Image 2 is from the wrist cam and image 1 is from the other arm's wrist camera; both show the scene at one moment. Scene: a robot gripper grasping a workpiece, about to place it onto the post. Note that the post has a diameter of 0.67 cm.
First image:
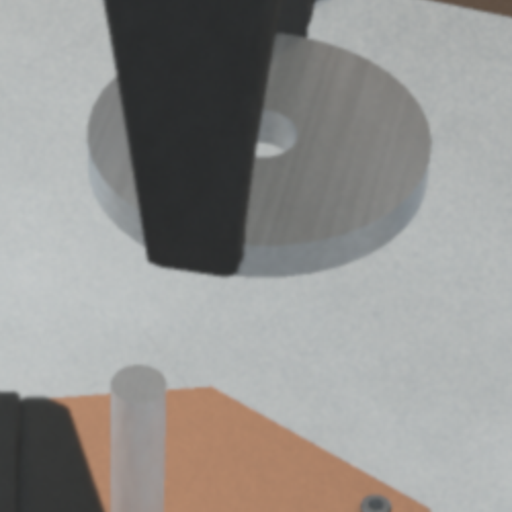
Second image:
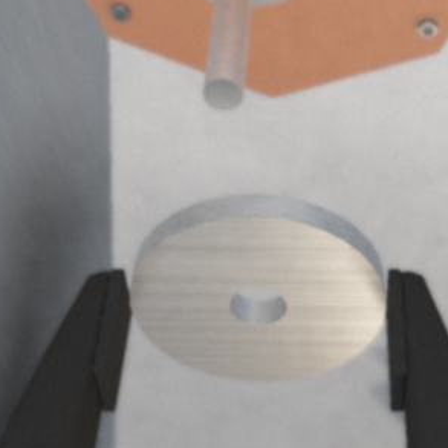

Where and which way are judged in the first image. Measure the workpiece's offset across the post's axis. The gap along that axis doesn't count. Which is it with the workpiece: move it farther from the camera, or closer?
Move it closer to the camera, 4.6 mm.

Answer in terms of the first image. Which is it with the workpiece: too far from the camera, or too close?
Too far from the camera, 4.6 mm.

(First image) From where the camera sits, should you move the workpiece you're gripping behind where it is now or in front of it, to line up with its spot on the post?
In front

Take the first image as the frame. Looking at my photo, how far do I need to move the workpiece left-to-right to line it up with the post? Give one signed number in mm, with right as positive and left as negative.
-12.8 mm

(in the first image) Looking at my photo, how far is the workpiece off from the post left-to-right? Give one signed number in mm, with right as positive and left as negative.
+12.8 mm

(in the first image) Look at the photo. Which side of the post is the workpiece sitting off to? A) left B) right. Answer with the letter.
B
